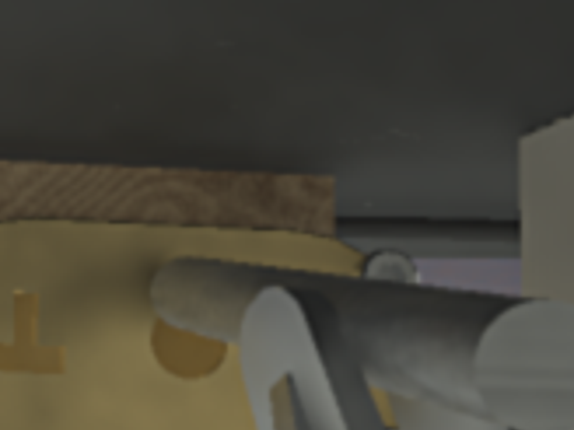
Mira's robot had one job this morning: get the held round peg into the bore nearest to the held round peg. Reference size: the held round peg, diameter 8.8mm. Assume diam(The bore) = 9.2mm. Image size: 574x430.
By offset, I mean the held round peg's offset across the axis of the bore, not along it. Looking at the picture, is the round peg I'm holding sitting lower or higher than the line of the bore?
higher
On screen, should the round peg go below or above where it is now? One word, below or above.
below
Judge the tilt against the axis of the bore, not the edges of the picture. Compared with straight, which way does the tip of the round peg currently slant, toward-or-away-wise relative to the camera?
Away from the camera
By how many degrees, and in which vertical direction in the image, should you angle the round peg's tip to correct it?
7° down
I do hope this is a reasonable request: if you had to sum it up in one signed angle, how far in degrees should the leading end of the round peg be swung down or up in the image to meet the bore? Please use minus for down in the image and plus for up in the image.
-7°
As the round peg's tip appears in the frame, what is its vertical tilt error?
Tip tilted up
